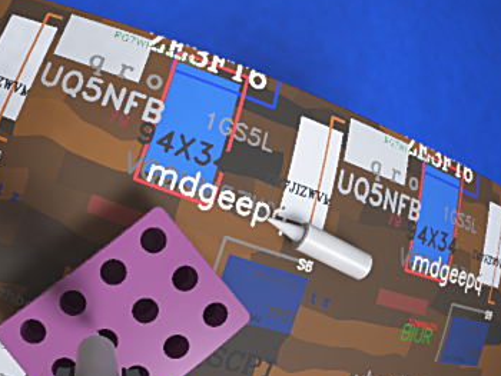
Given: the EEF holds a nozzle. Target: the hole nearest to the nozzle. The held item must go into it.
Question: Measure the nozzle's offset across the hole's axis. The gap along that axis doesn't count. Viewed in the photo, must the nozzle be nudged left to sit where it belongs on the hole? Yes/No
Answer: No
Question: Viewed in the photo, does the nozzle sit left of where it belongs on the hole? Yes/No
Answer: Yes
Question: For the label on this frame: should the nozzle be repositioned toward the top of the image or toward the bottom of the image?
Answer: Bottom
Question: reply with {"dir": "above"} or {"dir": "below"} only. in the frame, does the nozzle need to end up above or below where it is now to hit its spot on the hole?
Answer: {"dir": "below"}
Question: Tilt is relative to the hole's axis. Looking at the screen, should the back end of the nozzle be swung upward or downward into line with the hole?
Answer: upward
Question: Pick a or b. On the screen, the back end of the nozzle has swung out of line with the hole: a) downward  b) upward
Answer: a
